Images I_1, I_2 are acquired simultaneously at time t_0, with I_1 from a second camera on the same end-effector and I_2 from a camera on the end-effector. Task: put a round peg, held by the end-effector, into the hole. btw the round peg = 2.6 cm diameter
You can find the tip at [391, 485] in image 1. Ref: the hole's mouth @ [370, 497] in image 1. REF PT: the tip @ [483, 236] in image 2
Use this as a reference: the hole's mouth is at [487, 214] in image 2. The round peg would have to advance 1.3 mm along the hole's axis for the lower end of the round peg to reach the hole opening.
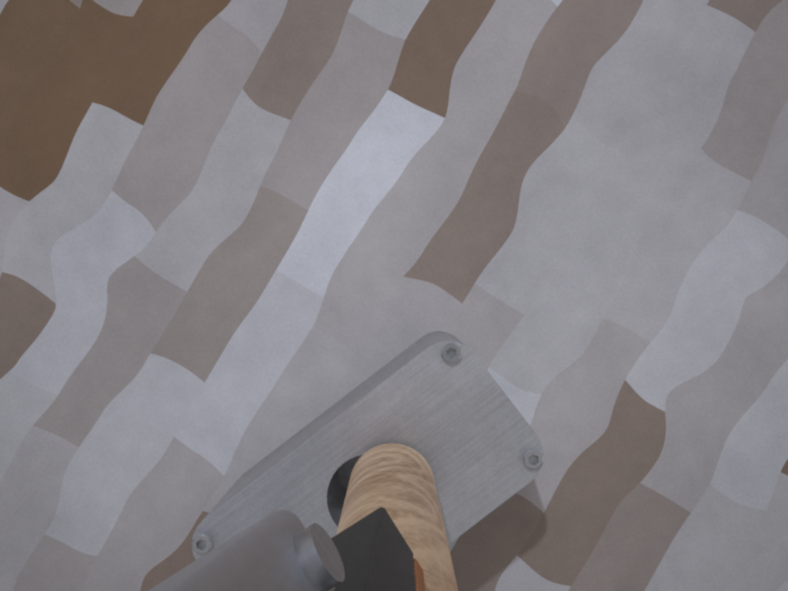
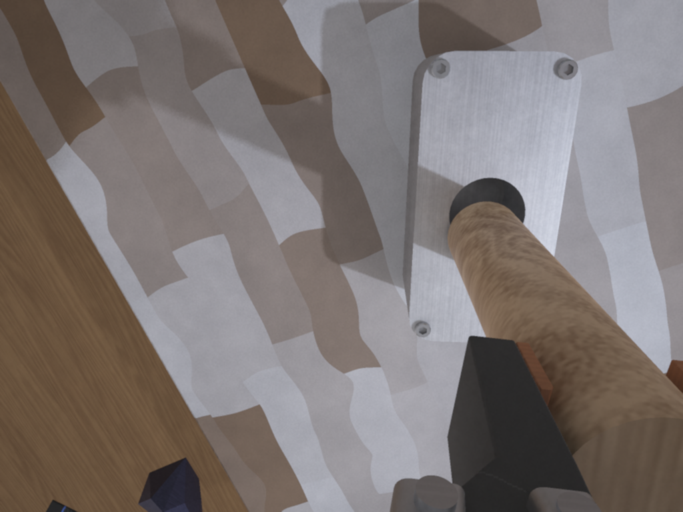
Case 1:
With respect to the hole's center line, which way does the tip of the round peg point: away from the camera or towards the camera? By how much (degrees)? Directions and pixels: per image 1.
0 deg

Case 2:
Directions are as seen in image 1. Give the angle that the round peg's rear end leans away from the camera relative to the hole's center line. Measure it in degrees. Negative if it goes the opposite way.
0

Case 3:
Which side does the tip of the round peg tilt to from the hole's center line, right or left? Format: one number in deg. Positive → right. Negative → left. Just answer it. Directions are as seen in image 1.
-1

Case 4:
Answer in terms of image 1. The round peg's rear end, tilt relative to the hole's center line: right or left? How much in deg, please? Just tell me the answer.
right, 1 deg

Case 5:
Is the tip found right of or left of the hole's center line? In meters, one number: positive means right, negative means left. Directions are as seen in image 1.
0.0061

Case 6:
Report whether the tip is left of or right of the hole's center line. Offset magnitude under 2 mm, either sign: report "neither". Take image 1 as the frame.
right

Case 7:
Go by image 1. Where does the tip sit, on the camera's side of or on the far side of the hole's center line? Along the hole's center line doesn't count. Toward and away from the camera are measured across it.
camera's side

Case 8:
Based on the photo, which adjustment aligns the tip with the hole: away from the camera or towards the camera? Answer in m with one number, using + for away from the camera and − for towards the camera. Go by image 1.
0.0048

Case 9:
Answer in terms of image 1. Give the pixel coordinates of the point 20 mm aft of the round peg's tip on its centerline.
[391, 509]

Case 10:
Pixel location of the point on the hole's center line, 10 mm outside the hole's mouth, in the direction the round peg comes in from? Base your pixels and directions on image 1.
[369, 509]

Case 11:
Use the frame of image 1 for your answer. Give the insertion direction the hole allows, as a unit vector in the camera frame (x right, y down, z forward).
[0.01, -0.01, 1.00]

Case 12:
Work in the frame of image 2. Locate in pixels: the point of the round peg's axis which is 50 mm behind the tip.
[521, 294]

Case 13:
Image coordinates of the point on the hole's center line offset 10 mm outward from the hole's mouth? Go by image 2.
[493, 222]

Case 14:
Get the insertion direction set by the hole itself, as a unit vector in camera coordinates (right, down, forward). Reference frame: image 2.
[0.06, -0.34, 0.94]

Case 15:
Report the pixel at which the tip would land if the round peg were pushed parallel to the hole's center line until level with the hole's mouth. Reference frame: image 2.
[482, 235]

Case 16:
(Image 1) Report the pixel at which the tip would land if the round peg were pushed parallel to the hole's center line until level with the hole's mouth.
[392, 484]

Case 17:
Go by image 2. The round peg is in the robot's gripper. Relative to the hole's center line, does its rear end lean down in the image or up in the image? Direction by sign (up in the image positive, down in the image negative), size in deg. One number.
-1
